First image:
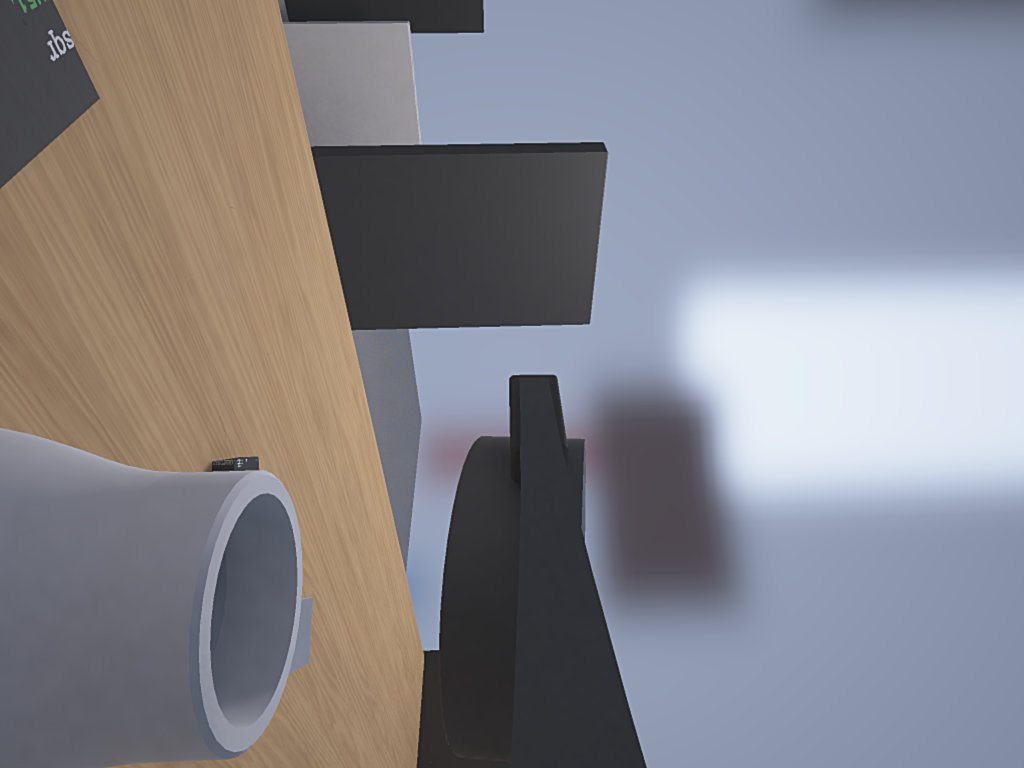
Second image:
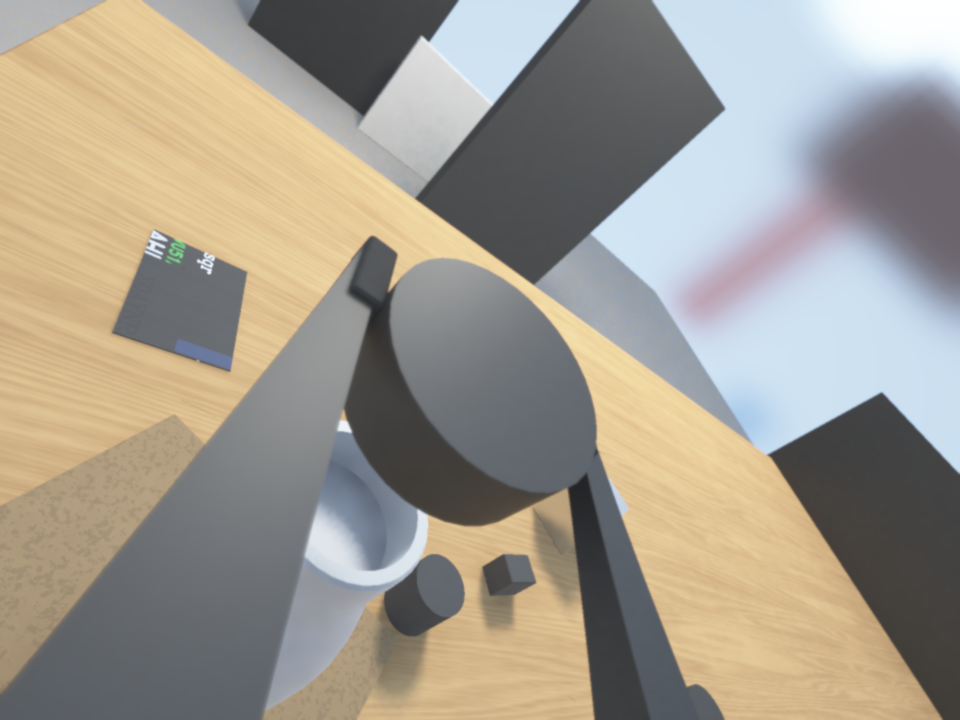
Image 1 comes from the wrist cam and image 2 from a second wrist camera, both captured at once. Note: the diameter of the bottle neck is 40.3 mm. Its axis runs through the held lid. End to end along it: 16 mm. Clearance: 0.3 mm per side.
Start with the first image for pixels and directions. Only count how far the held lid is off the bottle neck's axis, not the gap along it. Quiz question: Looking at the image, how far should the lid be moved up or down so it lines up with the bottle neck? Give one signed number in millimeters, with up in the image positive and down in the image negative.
-1.7 mm
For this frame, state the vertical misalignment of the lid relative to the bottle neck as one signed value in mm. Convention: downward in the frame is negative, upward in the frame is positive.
+1.7 mm
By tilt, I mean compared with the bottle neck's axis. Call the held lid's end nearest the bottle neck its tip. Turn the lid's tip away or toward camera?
toward
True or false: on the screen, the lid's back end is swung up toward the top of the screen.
False
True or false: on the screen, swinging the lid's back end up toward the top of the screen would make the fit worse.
False
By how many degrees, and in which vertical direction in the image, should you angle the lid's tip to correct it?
5.4° down
